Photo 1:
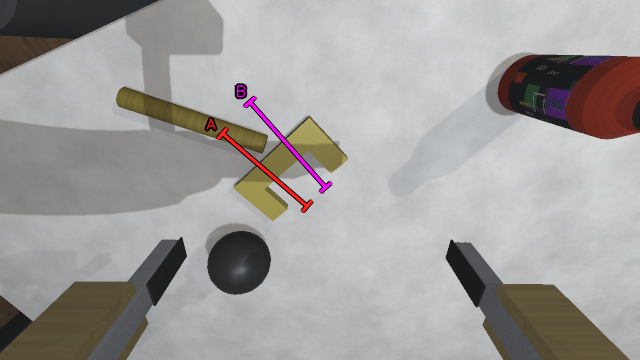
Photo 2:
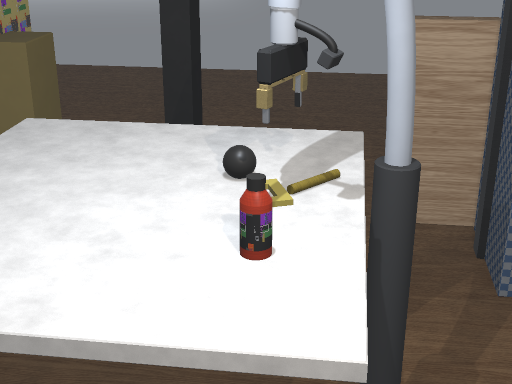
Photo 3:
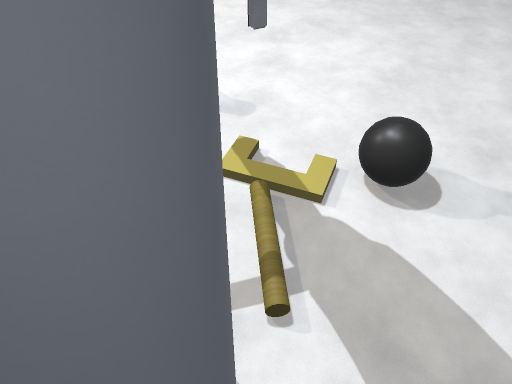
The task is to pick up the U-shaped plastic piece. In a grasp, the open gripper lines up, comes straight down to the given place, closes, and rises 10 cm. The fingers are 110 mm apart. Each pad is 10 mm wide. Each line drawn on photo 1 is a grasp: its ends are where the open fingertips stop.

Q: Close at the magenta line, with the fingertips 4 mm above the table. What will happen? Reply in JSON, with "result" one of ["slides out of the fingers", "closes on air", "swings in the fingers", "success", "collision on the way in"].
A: {"result": "success"}

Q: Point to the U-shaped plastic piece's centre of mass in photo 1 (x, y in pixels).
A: (285, 168)
